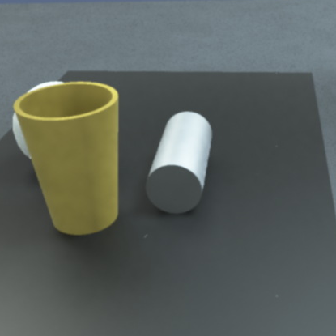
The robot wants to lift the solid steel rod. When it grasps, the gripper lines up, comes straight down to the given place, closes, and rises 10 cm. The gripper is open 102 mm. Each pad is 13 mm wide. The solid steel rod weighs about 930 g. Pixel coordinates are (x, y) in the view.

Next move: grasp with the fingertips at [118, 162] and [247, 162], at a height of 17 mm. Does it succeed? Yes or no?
Yes
